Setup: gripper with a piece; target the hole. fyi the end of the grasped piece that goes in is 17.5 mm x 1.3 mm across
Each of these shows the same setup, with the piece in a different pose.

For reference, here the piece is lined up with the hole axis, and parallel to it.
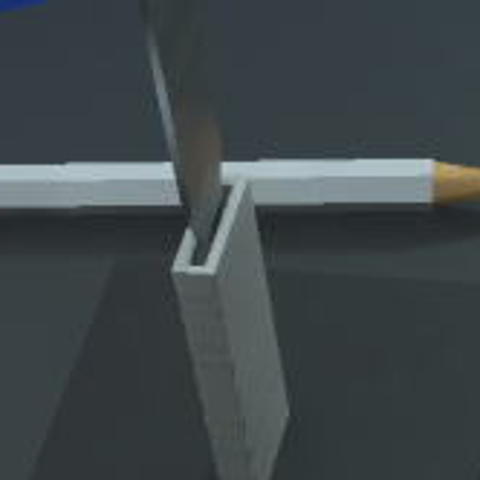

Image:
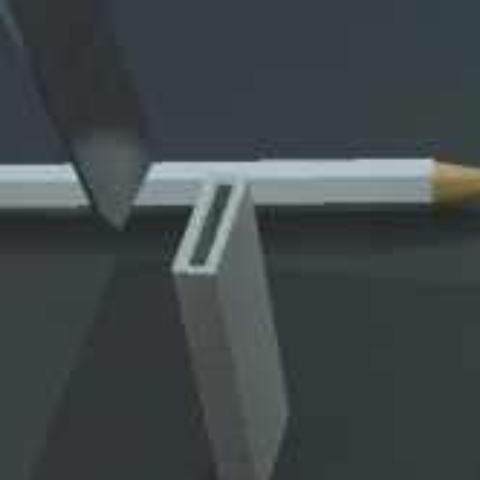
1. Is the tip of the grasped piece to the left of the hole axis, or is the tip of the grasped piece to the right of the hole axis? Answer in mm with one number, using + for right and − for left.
-10.7

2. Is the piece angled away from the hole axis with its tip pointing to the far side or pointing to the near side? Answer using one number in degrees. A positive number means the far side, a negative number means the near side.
13.9
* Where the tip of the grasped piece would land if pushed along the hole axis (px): (138,217)

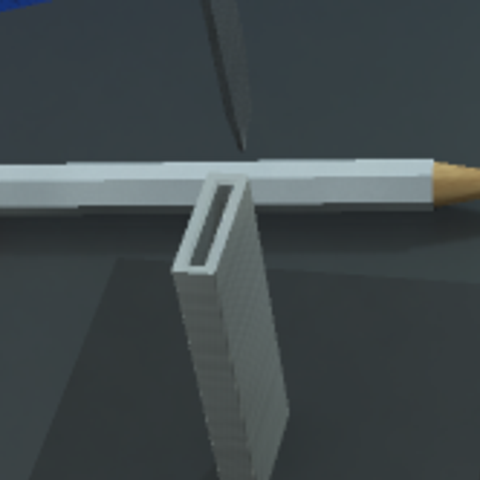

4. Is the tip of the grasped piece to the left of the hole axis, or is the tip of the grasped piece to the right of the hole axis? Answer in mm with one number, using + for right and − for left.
7.7

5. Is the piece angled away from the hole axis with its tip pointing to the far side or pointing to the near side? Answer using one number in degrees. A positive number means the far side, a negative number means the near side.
-6.0
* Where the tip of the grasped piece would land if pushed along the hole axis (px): (258,203)

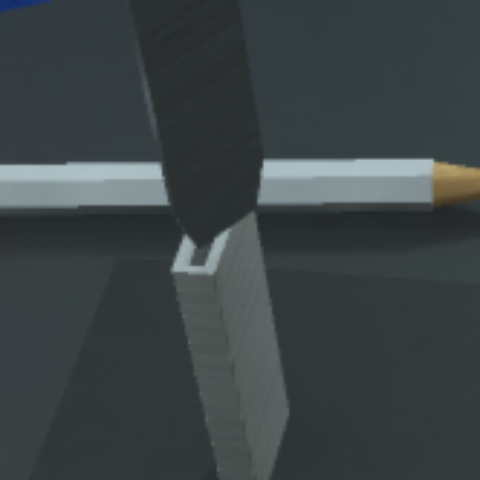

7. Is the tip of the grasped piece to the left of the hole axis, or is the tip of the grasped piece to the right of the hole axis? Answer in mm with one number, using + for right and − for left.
2.1

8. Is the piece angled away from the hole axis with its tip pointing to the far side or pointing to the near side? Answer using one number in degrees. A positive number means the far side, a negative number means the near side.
-0.3
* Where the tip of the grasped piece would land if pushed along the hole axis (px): (228,241)

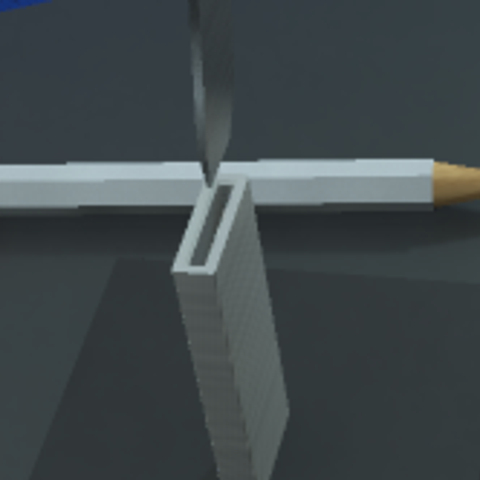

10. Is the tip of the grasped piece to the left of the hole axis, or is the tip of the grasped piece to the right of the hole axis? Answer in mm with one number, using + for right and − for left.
2.8
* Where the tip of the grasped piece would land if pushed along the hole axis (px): (230,223)

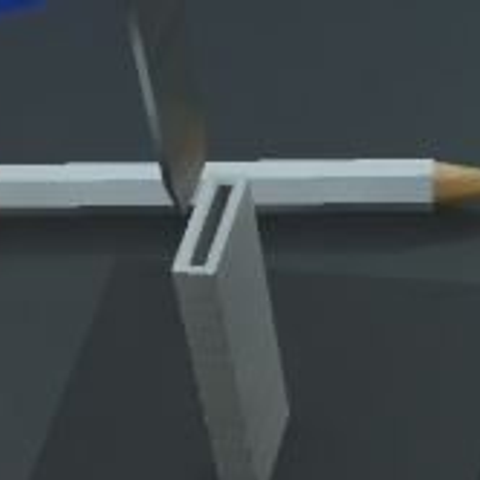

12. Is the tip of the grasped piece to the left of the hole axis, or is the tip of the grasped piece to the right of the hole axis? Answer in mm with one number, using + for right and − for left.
-1.7

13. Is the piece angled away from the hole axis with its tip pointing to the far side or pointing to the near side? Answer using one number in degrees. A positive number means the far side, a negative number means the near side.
0.0
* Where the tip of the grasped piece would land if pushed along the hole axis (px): (198,217)

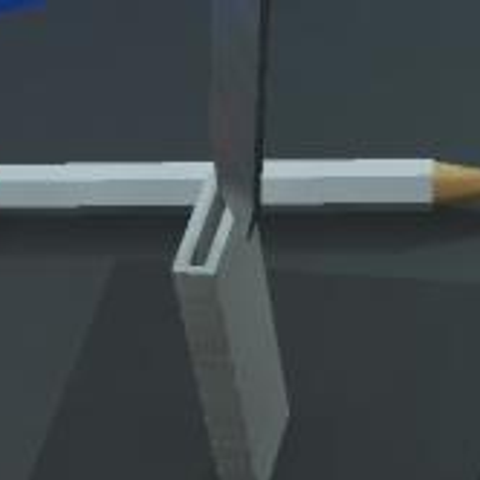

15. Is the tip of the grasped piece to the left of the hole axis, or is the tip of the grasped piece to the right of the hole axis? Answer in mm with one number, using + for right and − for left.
3.6

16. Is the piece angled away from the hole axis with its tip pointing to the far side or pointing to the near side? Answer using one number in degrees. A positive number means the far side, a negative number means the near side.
3.3
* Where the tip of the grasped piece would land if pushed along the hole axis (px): (236,228)

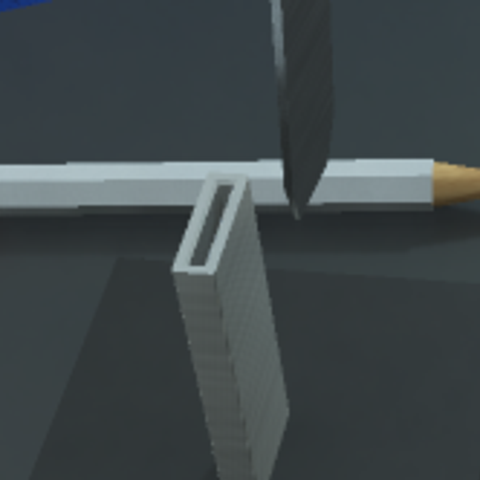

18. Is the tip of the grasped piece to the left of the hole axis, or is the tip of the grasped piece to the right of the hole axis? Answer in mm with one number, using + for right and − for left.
15.8

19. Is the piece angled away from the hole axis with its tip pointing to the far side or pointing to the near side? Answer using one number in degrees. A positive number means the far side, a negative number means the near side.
5.4
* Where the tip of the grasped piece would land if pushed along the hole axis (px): (316,225)
